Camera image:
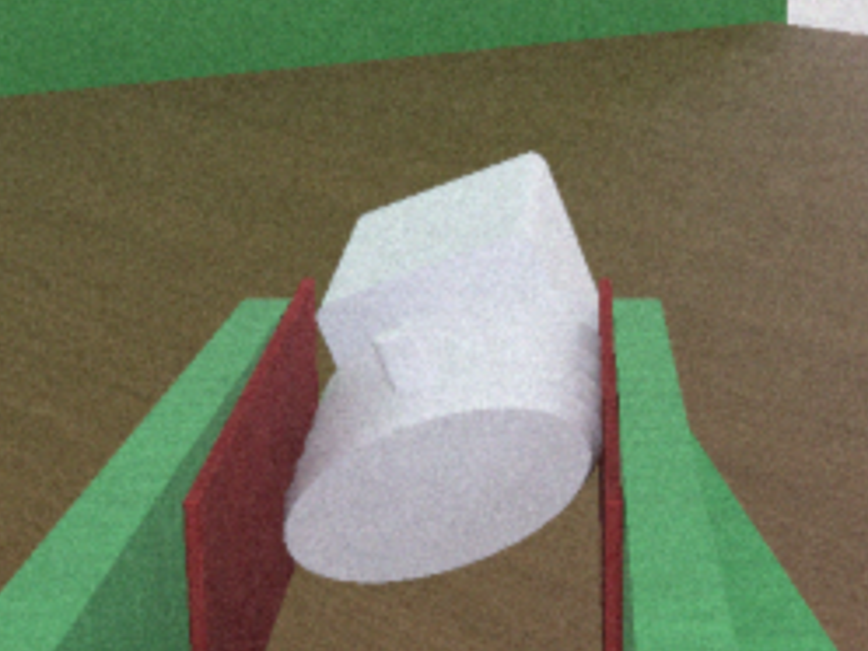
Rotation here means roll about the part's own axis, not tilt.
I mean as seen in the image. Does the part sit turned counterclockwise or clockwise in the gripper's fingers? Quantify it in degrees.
counterclockwise, 21°
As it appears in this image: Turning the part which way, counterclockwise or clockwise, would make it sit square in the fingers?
clockwise
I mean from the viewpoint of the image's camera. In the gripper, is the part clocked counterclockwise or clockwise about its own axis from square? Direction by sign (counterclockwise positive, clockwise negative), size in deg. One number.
21
